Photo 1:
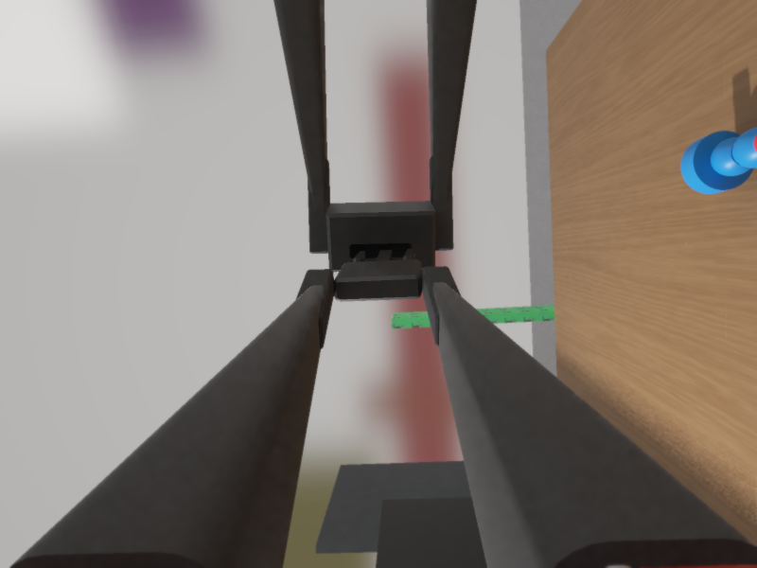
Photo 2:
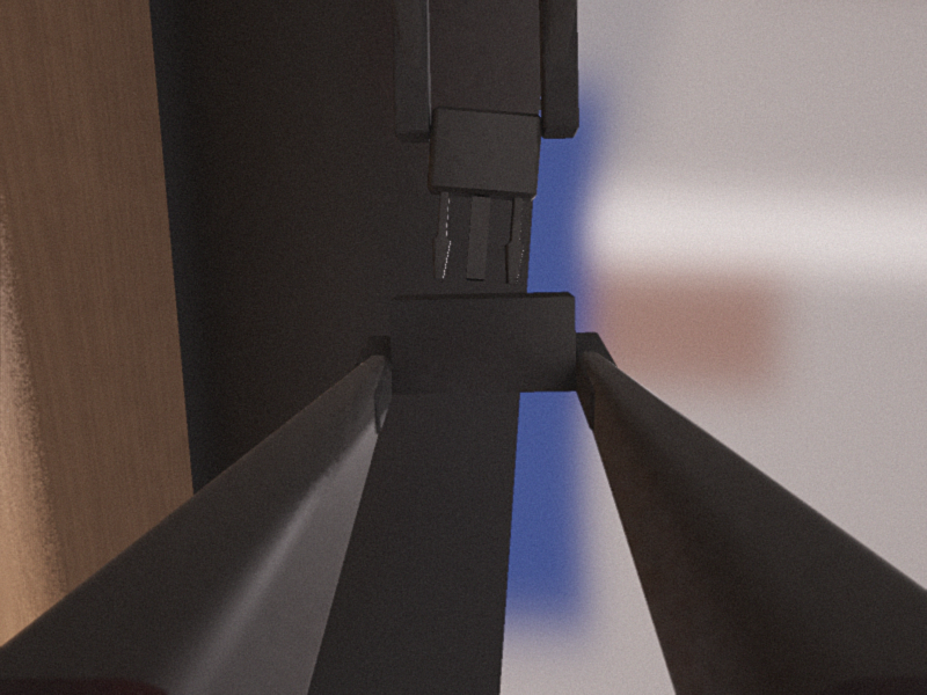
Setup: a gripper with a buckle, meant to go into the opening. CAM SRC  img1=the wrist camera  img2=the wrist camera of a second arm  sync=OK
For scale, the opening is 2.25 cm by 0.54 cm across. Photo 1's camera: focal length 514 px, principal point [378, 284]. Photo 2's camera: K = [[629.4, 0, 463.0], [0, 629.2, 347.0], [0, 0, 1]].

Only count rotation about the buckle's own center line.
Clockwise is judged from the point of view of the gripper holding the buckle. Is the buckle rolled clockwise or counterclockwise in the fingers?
Counterclockwise
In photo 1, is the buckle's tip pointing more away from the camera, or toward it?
Away
